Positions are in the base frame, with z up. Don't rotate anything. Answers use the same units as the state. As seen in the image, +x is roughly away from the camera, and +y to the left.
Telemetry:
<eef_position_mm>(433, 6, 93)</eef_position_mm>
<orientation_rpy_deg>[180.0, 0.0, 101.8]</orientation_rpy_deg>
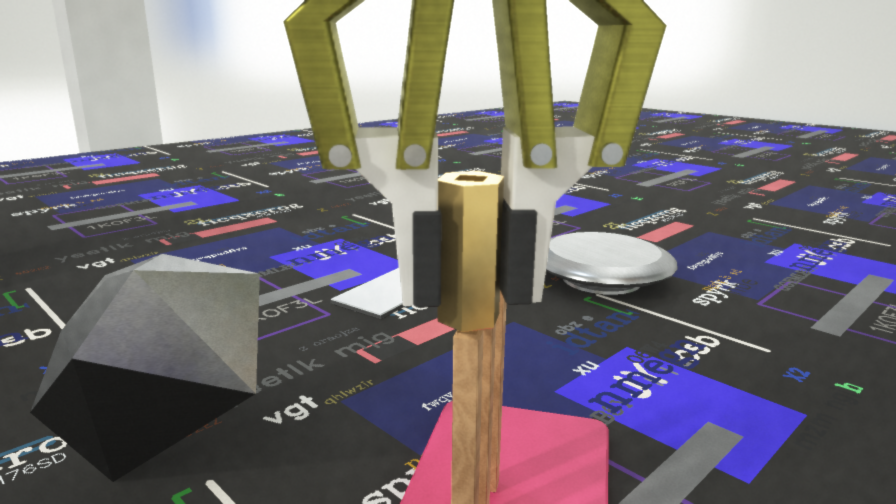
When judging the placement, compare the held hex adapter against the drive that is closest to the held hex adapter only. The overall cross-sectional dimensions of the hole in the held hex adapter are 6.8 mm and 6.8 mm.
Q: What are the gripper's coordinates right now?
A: (433, 6, 93)
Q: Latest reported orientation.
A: [180.0, 0.0, 101.8]
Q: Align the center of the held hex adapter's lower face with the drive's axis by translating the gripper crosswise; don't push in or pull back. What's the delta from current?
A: (0, 0, 0)
